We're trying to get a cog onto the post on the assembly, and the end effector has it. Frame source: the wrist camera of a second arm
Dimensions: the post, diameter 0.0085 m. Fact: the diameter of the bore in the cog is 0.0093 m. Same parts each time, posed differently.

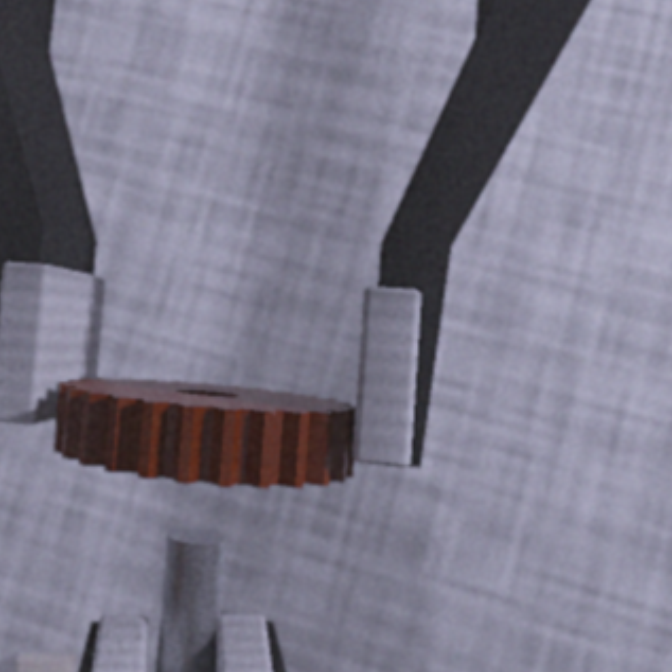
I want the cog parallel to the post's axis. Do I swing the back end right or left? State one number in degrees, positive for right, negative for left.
0
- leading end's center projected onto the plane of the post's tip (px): (196, 536)

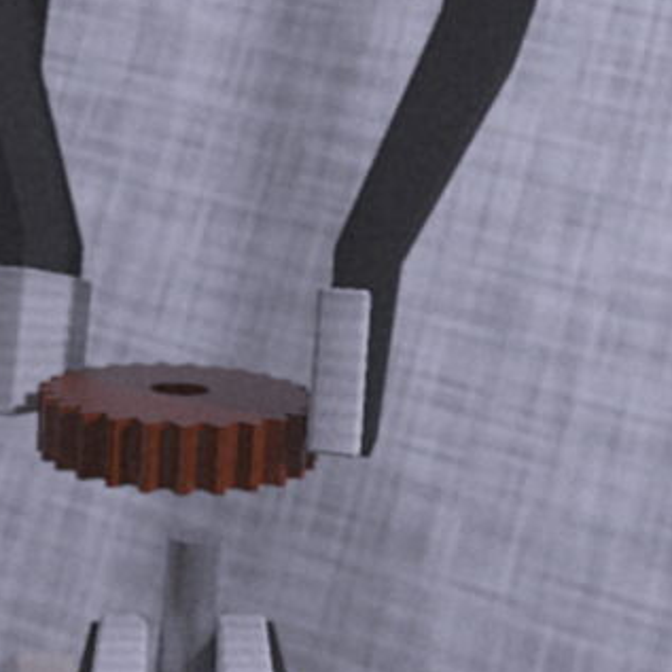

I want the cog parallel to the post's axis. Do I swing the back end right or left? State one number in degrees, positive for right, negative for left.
+2
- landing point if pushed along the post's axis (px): (171, 520)

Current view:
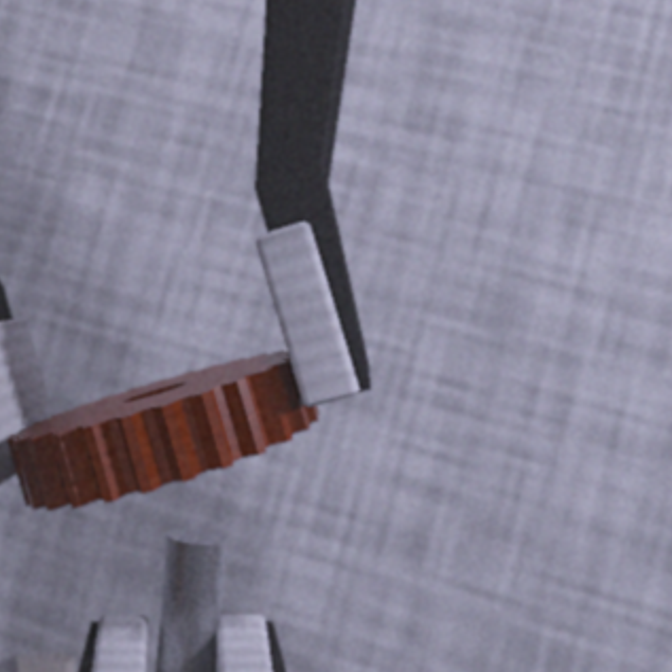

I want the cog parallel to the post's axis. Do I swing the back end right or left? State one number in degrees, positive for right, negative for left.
+21
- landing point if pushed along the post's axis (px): (166, 537)

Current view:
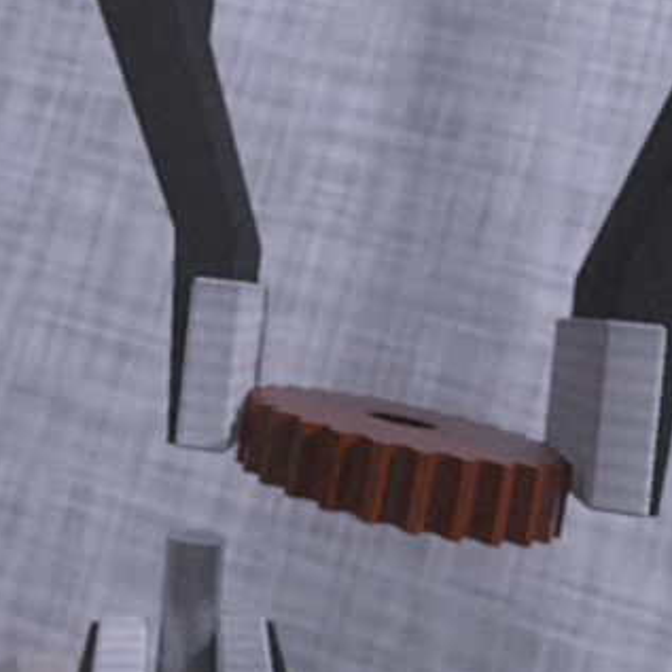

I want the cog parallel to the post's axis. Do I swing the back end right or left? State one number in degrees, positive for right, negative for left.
-6
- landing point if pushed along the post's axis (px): (385, 565)

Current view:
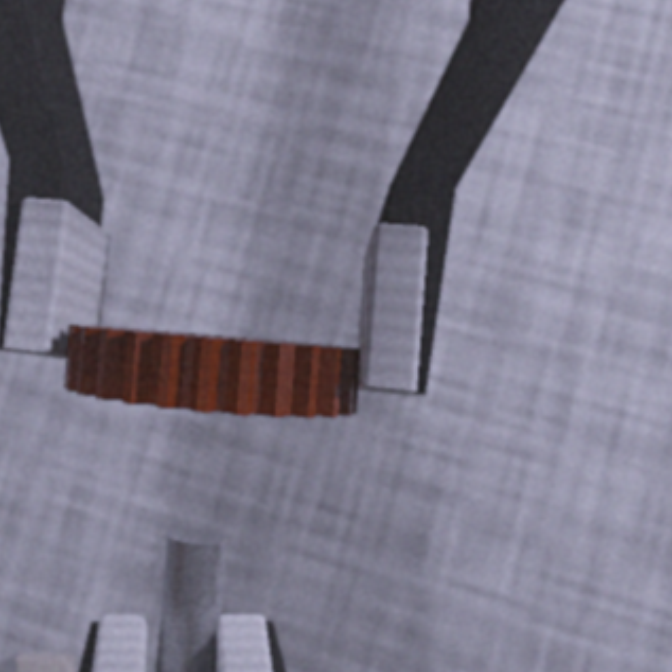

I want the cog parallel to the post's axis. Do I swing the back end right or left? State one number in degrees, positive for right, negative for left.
0
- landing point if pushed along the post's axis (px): (198, 531)

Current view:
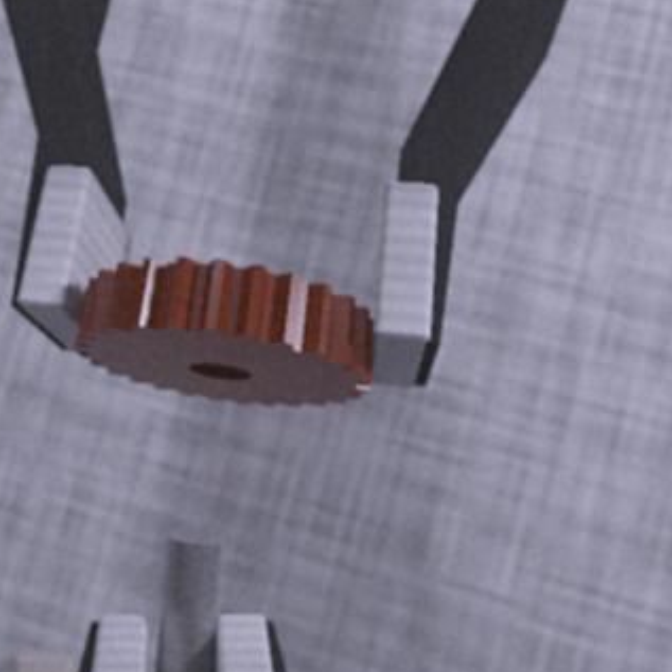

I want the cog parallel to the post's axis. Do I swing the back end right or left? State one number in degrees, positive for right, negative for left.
-3
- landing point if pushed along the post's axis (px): (207, 536)

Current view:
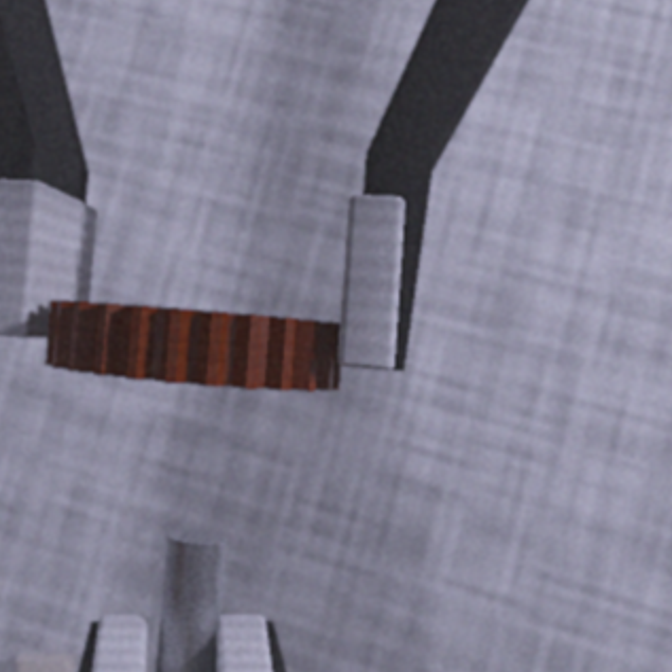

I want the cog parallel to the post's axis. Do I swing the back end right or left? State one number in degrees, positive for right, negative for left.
0
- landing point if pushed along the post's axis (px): (179, 532)

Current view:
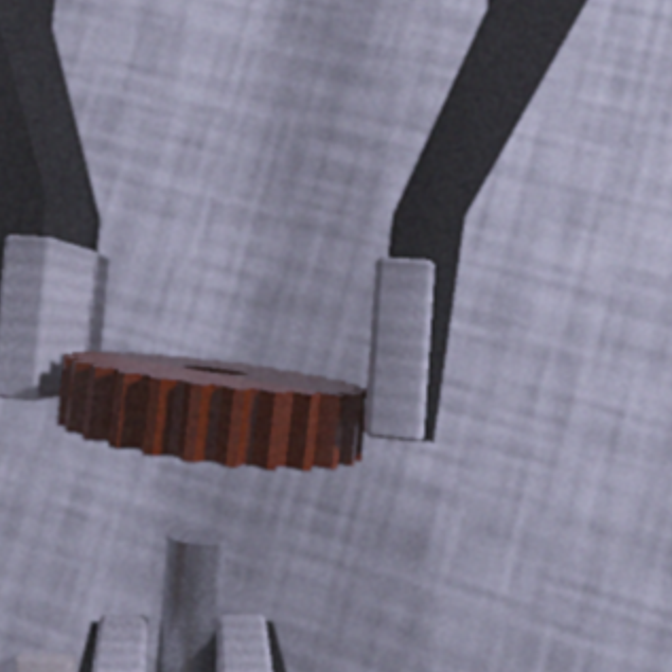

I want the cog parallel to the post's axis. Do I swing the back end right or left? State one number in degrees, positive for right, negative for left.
-2
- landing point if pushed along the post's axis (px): (199, 541)
